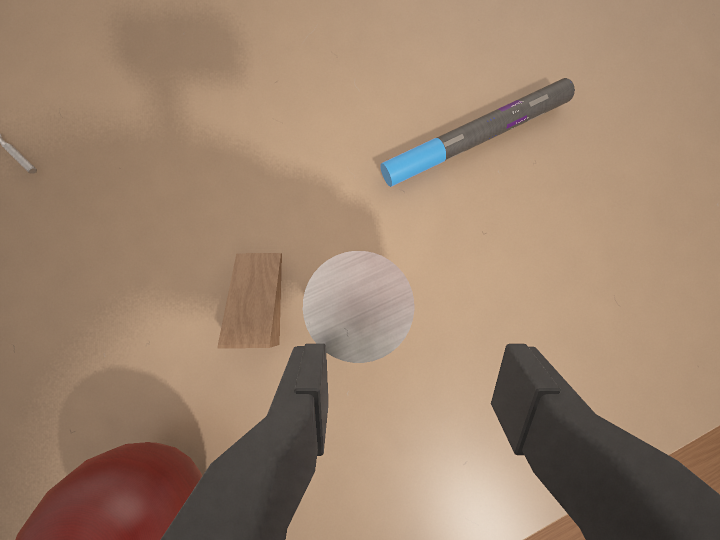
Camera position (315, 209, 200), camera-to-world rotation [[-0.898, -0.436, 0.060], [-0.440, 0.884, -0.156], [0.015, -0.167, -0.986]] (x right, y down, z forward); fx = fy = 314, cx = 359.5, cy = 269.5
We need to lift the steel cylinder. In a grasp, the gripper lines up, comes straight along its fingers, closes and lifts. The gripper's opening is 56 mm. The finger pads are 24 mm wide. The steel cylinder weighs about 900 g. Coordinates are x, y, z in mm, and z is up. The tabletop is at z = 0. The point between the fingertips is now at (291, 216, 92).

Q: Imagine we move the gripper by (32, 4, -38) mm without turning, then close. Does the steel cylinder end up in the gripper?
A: No.

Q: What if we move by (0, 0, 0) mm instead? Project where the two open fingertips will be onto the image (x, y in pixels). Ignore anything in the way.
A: (327, 374) and (497, 374)

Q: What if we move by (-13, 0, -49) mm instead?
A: (360, 370) and (476, 370)

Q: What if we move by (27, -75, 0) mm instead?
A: (355, 152) and (505, 154)

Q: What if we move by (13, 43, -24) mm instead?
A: (251, 453) and (397, 452)

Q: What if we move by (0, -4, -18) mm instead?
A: (335, 358) and (480, 358)

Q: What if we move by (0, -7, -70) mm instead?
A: (343, 342) and (445, 343)

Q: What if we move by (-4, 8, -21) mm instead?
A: (333, 389) and (476, 389)

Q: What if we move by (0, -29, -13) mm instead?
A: (364, 299) and (510, 299)
